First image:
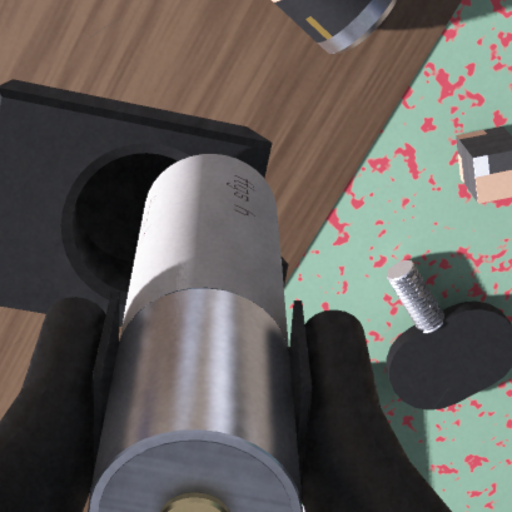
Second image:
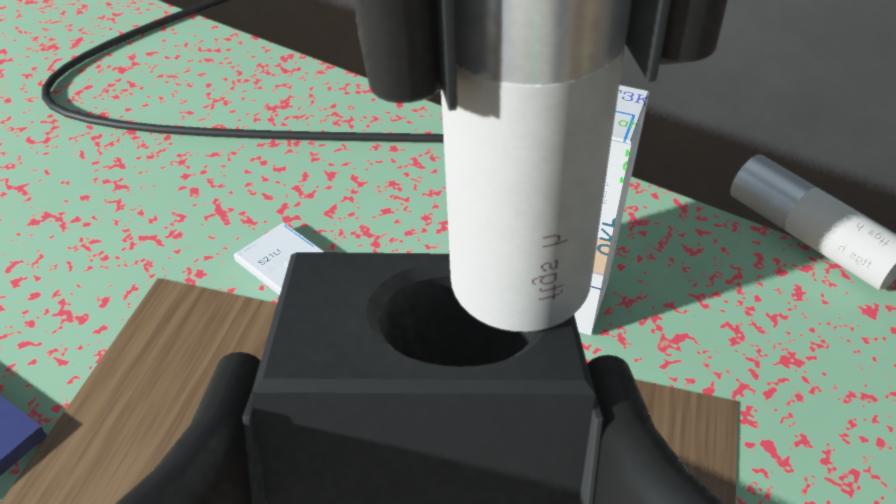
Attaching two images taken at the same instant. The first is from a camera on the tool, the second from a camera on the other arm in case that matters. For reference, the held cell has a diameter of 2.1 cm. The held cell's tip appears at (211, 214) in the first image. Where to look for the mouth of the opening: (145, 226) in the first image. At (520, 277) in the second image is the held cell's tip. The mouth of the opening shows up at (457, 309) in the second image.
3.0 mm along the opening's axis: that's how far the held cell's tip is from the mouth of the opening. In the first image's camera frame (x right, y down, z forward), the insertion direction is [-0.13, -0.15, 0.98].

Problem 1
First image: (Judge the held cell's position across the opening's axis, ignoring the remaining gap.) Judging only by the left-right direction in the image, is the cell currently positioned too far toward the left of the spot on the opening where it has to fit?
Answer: No
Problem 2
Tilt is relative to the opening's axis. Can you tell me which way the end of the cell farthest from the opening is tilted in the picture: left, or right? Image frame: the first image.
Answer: Left
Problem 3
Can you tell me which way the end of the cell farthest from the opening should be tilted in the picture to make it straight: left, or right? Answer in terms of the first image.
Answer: Right
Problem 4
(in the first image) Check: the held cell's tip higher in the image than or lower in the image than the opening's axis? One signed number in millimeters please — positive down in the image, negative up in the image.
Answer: -2.3
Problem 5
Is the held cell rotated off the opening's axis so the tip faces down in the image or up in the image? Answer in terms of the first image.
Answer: Up
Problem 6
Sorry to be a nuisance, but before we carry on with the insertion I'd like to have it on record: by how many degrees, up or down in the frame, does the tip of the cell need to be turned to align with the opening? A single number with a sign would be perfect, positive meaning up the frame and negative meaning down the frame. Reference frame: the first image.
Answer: -15°
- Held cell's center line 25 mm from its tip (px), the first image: (207, 291)
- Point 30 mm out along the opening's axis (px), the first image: (154, 267)
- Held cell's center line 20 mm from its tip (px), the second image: (525, 178)
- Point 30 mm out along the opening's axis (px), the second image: (464, 117)
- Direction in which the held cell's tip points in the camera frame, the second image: [0.04, 0.67, 0.74]
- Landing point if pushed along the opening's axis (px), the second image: (519, 293)
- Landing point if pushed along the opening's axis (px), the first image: (209, 211)
